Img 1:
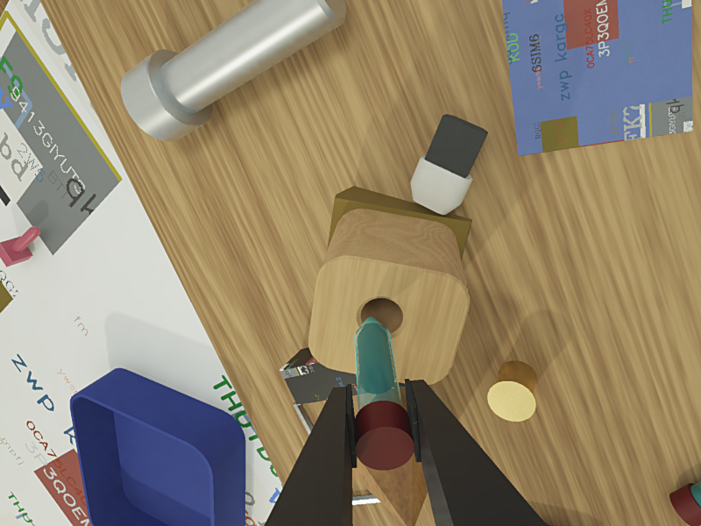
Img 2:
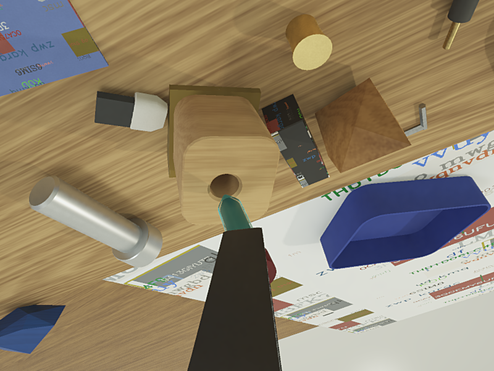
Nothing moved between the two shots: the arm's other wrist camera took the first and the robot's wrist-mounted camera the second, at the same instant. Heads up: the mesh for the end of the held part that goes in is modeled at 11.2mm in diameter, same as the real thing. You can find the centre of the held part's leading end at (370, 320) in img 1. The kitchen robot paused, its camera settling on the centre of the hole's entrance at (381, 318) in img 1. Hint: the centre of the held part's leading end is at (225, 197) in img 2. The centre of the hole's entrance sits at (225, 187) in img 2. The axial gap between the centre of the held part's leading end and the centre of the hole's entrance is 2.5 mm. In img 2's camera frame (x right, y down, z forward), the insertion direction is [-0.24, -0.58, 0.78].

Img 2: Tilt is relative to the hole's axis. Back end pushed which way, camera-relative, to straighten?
Away from the camera.

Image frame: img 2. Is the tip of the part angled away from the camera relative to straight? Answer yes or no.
yes

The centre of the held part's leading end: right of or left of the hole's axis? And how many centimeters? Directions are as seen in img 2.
Left, 0.12 cm

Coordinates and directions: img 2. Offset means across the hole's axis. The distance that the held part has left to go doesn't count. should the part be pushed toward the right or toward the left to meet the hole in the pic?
toward the right

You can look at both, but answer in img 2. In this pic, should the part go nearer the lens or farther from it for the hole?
Nearer
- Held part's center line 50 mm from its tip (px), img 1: (383, 433)
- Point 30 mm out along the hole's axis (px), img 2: (239, 230)
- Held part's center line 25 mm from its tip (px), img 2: (237, 226)
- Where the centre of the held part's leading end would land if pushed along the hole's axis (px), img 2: (224, 193)
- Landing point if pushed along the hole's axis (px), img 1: (370, 316)
